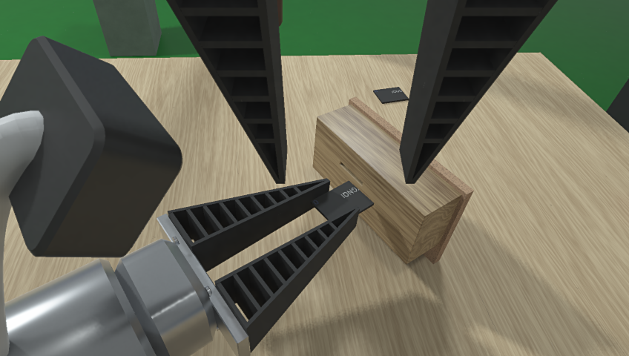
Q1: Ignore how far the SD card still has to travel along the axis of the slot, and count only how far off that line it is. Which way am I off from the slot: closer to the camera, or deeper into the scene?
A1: Closer to the camera.
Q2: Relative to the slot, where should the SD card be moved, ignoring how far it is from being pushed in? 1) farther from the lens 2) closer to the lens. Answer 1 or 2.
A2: 1
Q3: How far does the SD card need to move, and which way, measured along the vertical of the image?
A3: 14.4 mm toward the top
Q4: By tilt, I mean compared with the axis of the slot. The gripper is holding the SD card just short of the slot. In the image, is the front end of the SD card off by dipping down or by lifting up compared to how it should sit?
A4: up
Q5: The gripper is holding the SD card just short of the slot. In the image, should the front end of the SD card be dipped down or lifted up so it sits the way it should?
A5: down
